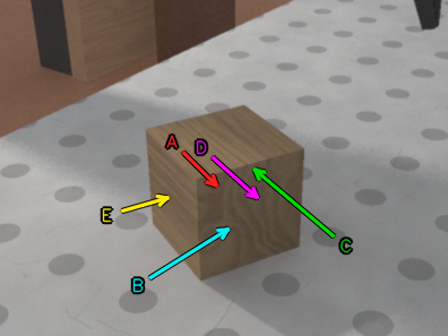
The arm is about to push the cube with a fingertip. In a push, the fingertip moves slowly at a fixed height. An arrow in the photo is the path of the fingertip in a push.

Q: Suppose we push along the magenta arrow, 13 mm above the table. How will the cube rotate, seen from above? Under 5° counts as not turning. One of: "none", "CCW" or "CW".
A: CW
